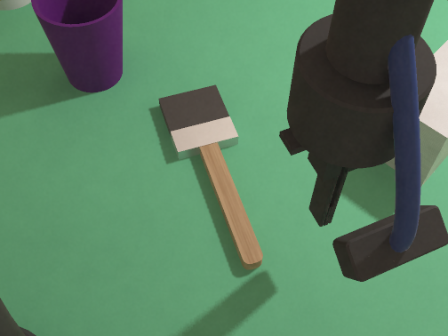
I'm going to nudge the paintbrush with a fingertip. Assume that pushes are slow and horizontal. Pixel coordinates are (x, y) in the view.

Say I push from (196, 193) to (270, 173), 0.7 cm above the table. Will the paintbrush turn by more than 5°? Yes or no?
Yes
